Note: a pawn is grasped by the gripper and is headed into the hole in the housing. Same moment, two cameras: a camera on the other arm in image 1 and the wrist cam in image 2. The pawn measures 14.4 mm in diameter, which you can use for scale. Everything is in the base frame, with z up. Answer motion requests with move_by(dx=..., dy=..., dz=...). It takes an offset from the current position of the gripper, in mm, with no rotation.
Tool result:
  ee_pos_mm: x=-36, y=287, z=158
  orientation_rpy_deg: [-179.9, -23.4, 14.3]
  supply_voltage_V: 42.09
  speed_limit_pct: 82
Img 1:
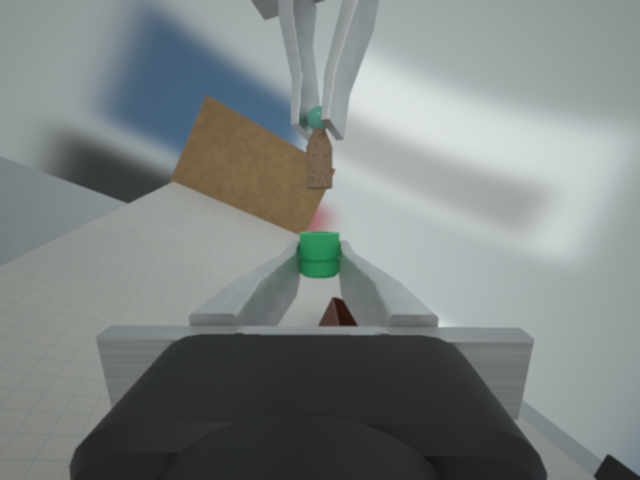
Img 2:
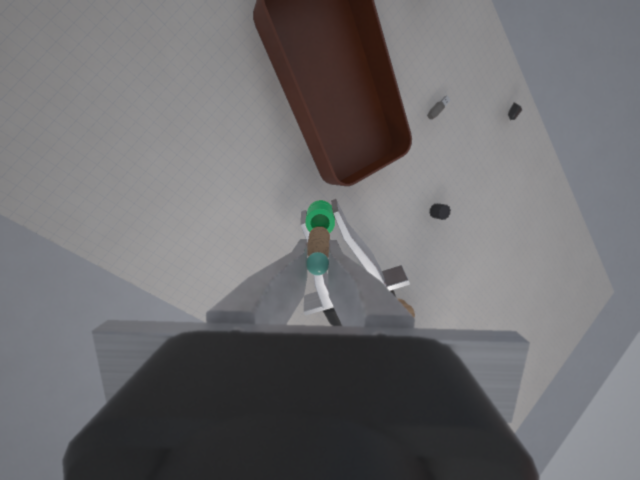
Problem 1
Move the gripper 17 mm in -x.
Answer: move_by(dx=-17, dy=0, dz=0)
